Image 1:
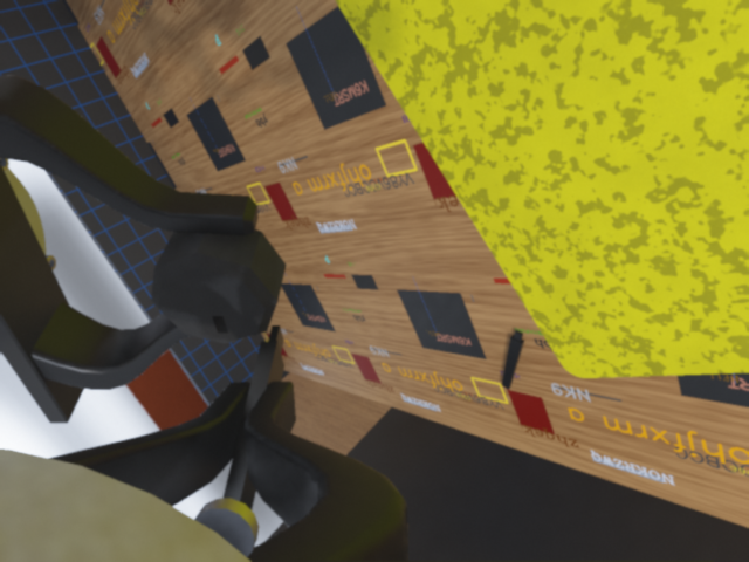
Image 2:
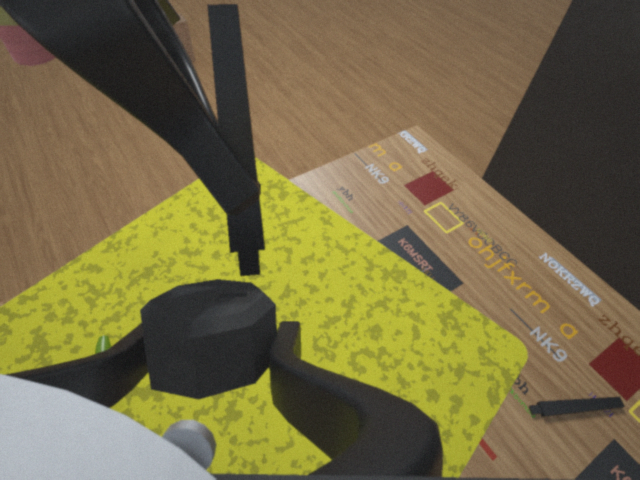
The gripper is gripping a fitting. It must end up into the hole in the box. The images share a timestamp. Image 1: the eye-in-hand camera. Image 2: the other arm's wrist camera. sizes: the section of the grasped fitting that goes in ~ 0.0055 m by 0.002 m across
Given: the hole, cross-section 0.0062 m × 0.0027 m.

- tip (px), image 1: (278, 332)
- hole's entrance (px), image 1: (220, 324)
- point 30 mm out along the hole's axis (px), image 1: (182, 436)
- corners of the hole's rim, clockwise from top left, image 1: (211, 316), (222, 316), (228, 333), (217, 333)
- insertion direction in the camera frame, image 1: [0.01, -0.68, 0.73]
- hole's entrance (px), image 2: (233, 295)
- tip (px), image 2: (250, 274)
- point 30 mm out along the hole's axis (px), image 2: (223, 164)
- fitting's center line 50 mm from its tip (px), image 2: (230, 74)
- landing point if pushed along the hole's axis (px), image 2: (250, 275)
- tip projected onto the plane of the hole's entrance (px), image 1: (278, 331)

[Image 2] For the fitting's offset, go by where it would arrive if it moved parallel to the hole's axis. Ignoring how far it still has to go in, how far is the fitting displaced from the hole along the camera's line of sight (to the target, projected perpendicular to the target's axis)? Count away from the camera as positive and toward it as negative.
+13.5 mm

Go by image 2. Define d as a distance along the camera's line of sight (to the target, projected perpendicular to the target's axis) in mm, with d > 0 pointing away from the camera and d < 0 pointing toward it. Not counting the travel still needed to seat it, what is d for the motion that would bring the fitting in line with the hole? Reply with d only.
-13.5

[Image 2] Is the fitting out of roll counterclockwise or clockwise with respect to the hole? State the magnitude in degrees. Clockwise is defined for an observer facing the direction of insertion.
counterclockwise, 2 degrees

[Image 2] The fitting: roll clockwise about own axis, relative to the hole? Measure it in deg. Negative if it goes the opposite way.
-2

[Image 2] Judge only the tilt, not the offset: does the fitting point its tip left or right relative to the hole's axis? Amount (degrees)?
right, 2 degrees

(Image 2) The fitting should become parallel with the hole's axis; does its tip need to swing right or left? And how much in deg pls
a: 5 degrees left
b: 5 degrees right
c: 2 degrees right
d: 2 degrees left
d

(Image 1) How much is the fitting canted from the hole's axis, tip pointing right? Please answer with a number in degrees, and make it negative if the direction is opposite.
+1
